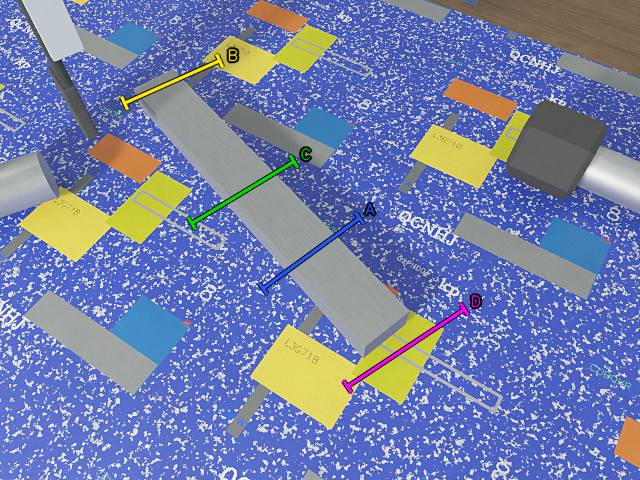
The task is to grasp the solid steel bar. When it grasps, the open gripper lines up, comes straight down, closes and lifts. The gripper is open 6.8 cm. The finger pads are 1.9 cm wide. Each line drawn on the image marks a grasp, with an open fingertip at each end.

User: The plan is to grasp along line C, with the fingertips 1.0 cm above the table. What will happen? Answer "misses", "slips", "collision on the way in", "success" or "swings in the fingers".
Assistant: success
